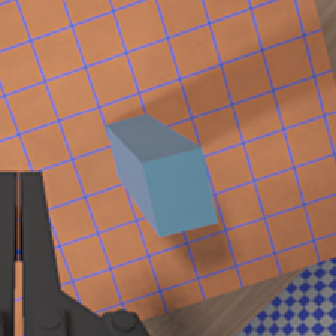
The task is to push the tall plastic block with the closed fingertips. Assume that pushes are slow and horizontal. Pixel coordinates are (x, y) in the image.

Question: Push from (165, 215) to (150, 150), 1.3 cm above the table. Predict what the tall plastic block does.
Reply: It slides, and turns counterclockwise by about 20° (seen from above).
